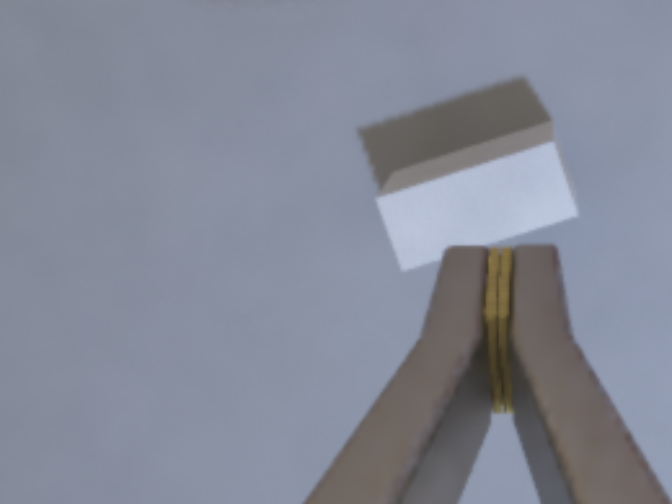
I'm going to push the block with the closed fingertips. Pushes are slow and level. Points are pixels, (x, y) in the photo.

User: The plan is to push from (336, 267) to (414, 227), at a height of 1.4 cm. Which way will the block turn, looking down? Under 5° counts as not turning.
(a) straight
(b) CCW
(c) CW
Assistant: a
